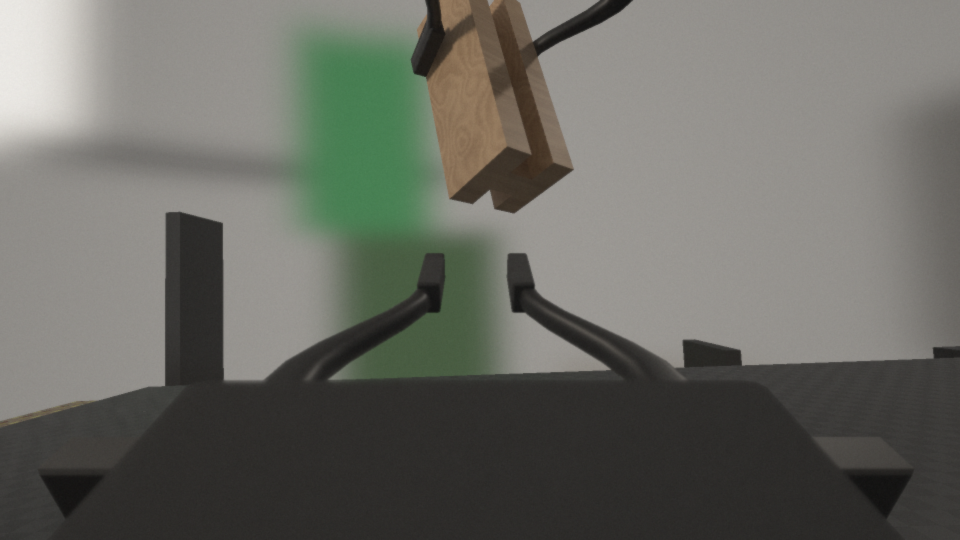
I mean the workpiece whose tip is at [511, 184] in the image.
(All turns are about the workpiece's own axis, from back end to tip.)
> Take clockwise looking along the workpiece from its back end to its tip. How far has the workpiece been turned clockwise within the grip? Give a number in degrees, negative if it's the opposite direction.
-9.6
